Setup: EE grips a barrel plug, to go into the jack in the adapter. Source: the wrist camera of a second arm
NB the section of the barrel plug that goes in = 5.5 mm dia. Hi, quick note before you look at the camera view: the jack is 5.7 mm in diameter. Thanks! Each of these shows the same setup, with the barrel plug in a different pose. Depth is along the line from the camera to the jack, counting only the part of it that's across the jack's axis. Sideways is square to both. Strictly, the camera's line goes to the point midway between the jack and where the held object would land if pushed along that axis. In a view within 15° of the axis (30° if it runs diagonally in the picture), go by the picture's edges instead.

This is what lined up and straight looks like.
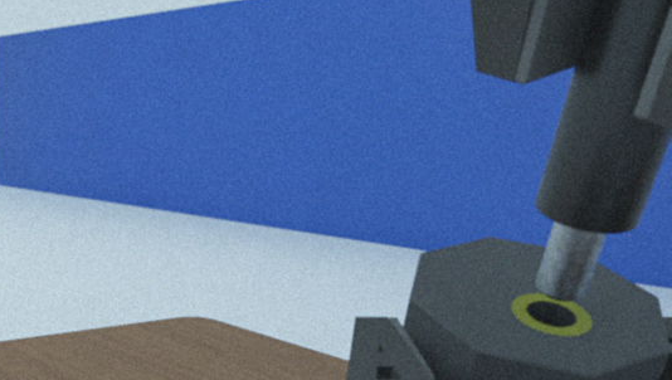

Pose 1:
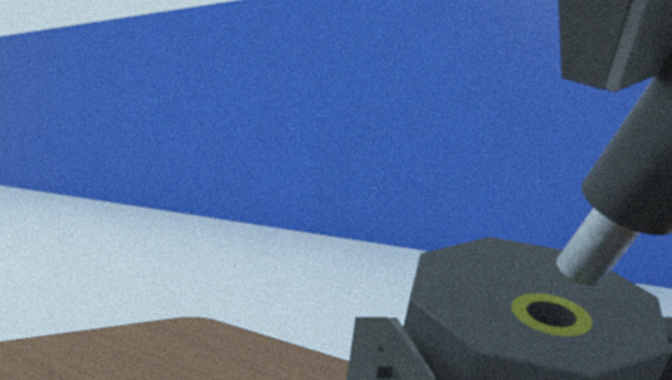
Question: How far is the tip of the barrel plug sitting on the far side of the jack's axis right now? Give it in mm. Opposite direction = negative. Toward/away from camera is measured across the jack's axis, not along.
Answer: 3
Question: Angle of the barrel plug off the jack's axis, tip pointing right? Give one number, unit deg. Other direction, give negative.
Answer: -14.0

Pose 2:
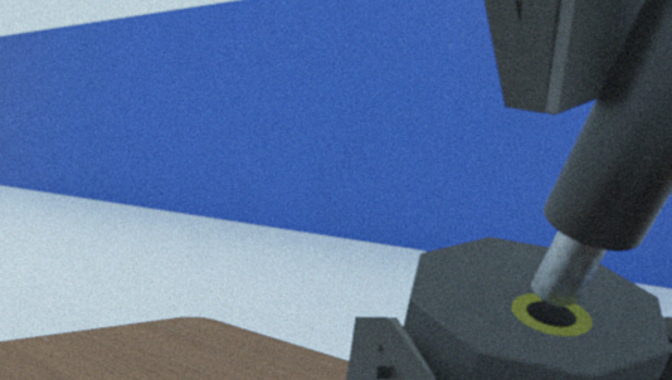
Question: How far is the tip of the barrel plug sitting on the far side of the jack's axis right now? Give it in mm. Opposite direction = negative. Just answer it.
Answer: 1
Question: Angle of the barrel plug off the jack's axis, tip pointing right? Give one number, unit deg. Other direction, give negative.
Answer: -7.8

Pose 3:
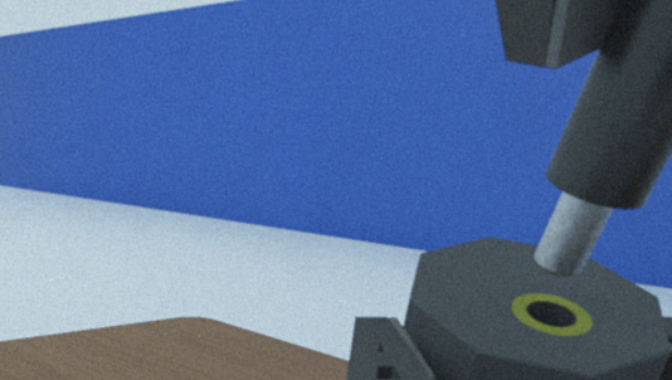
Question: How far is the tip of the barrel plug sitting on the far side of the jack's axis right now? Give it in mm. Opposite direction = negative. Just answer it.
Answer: 2
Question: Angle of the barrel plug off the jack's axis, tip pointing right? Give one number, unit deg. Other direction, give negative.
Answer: -6.3

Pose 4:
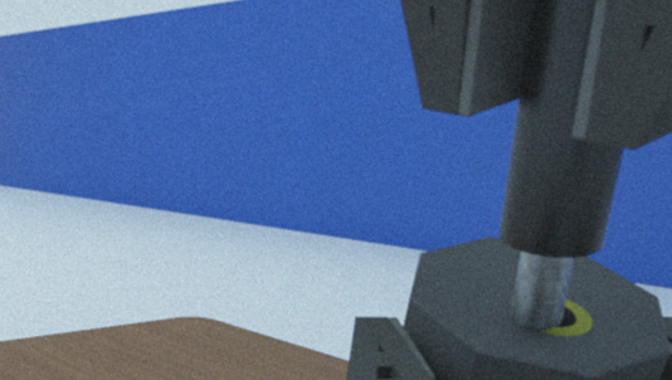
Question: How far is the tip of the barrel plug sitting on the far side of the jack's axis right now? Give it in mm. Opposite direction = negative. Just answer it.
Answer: -4
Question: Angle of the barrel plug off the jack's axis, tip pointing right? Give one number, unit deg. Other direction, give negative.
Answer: 6.3

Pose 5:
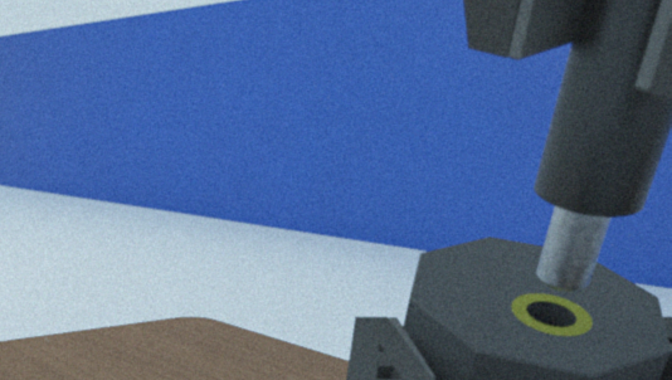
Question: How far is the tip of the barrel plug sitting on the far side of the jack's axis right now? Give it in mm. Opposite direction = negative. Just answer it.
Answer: -4
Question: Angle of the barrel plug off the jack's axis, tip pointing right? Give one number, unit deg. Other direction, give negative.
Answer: 1.3

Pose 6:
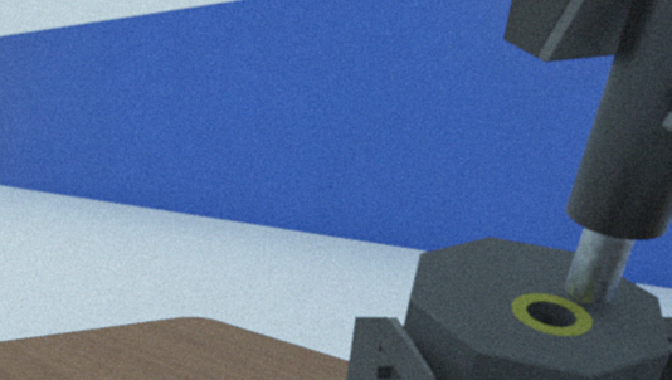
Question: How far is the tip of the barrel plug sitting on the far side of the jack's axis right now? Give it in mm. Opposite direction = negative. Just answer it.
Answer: 5
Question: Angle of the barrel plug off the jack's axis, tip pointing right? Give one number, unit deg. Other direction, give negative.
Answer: 0.0

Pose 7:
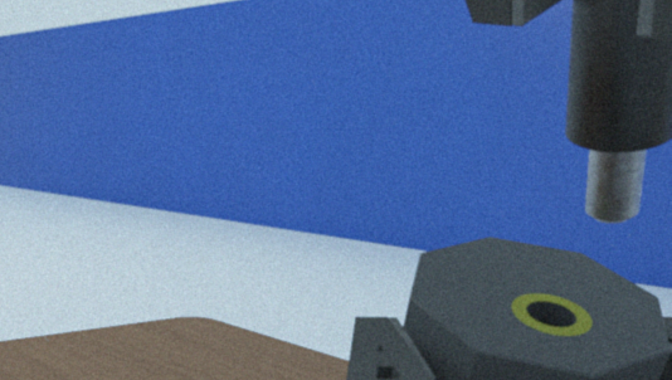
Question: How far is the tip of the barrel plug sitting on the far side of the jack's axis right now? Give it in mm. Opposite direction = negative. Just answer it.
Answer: 6
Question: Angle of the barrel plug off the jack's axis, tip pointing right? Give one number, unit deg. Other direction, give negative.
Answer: 10.8
